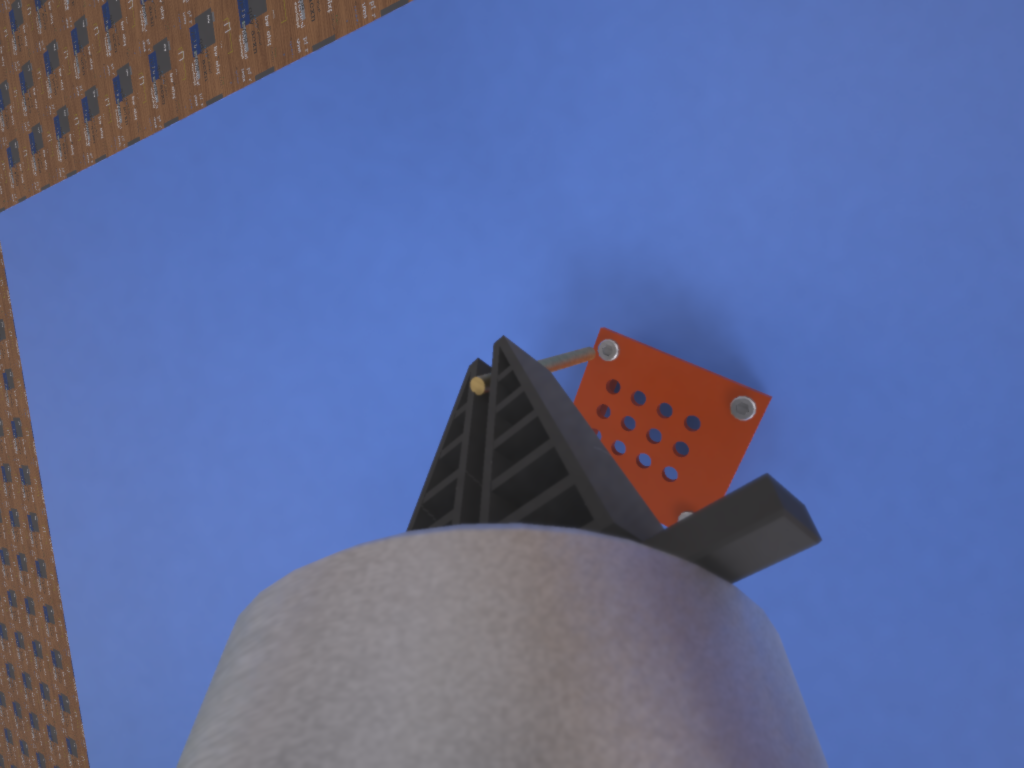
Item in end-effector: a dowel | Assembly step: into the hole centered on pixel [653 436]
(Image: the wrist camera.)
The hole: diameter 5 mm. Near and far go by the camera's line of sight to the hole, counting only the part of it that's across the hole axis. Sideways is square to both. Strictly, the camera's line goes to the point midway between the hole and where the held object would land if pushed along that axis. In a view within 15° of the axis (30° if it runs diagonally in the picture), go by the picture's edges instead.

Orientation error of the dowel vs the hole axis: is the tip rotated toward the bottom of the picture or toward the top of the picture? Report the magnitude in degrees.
1° up
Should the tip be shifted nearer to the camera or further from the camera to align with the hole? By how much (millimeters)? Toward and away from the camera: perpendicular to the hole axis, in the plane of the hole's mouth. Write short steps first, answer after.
Tip at [589, 353], hole at [653, 436]
Gap along the axis ≈ 10.4 mm
Pushed straight in, it lands at [602, 350]
Its miss has a component of 13.7 px further from the camera
Scale that way ≈ 2.99 px/mm
Offset = 13.7 / 2.99 = 4.6 mm
Final answer: 4.6 mm nearer
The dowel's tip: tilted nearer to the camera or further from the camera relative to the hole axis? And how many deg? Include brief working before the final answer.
Tip at [589, 353]
50 mm back along its center line: [490, 382]
If it were straight, that would be at [503, 370]
The difference has a component of 16.9 px further from the camera
At about 3.62 px/mm, that's 16.9 / 3.62 = 4.7 mm
Its tail end leans asin(4.7 / 50) = 5° that way, so its tip points nearer to the camera
Final answer: 5° nearer
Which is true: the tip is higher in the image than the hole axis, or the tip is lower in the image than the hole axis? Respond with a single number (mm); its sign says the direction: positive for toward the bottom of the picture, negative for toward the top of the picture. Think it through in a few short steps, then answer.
Tip at [589, 353], hole at [653, 436]
Gap along the axis ≈ 10.4 mm
Pushed straight in, it lands at [602, 350]
Its miss has a component of 98.5 px toward the top of the picture
Scale that way ≈ 3.17 px/mm
Offset = 98.5 / 3.17 = 31.1 mm
Final answer: -31.1
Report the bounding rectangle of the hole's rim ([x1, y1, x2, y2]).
[646, 428, 661, 443]
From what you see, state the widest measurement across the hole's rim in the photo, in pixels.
16
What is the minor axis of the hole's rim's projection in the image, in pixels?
15
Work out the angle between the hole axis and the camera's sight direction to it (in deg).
21
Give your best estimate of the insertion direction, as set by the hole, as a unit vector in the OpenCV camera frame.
[0.52, -0.12, 0.85]
